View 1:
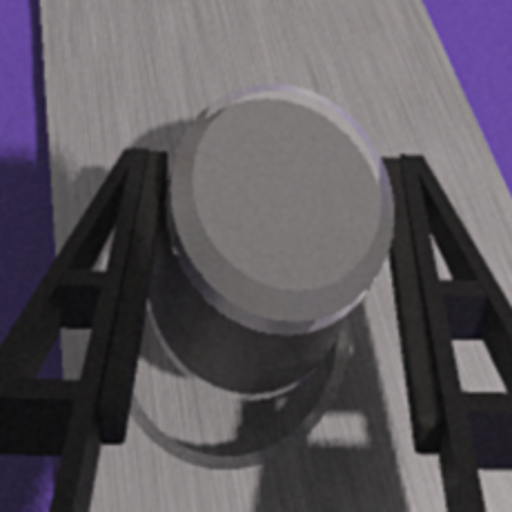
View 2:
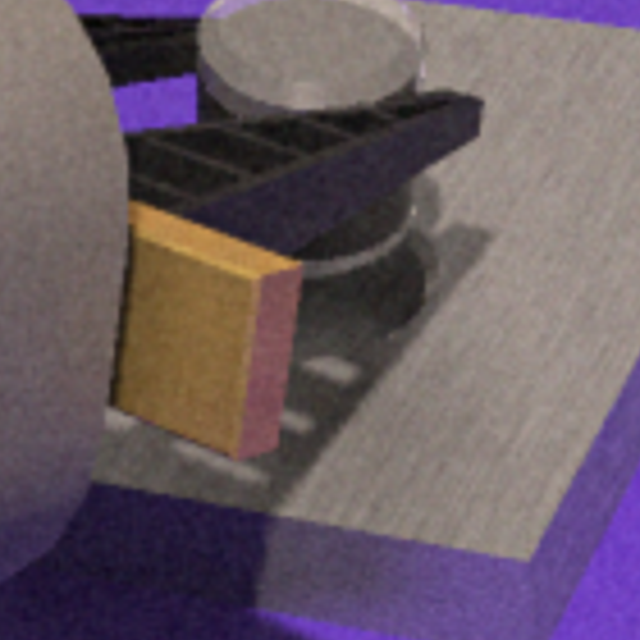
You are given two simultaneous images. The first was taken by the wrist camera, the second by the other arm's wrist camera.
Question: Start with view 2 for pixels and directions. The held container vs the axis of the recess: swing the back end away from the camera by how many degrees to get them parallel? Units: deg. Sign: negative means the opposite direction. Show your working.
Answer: Leading end at [304, 215]
20 mm back along its center line: [311, 77]
If it were straight, that would be at [284, 64]
The difference has a component of 13.0 px towards the camera
At about 4.72 px/mm, that's 13.0 / 4.72 = 2.8 mm
Its back end leans asin(2.8 / 20) = 8° that way, so its leading end points away from the camera
Answer: 8
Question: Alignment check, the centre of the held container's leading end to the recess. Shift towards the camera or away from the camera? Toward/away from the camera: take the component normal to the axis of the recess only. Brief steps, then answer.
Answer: View 2: leading end at [304, 215], recess at [302, 279]
View 1: leading end at [241, 285], recess at [229, 315]
Let g be the gap along the axis, d the offset away from view 2's camera, and s the offset to the right in view 2
s ≈ 1.2 mm
In view 2 it looks 7.1 mm out along the axis: 0.82 g + 0.57 d = 7.1
In view 1 it looks 1.6 mm across the axis (right is positive): -0.6 d + 0.8 s = 1.6
Solving: g = 9.4 mm, d = -1.1 mm
Answer: away
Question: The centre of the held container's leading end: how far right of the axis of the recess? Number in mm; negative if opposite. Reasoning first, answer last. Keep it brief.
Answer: Leading end at [304, 215], recess at [302, 279]
Gap along the axis ≈ 9.4 mm
Pushed straight in, it lands at [313, 283]
Its miss has a component of 10.5 px right
Scale that way ≈ 8.76 px/mm
Offset = 10.5 / 8.76 = 1.2 mm
Answer: 1.2
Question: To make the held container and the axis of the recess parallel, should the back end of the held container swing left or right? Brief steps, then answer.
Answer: Leading end at [304, 215]
20 mm back along its center line: [311, 77]
If it were straight, that would be at [284, 64]
The difference has a component of 25.2 px right
At about 9.26 px/mm, that's 25.2 / 9.26 = 2.7 mm
Its back end leans asin(2.7 / 20) = 8° that way, so its leading end points left
Answer: left
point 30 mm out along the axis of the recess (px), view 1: [224, 206]
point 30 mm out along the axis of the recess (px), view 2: [271, 56]
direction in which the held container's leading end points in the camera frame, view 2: [-0.12, 0.75, 0.65]
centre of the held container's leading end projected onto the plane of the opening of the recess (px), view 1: [242, 315]
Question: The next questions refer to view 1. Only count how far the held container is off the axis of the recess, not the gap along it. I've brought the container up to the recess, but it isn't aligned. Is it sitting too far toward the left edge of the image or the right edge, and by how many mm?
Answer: The right edge, 1.6 mm
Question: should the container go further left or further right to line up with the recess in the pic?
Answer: further left
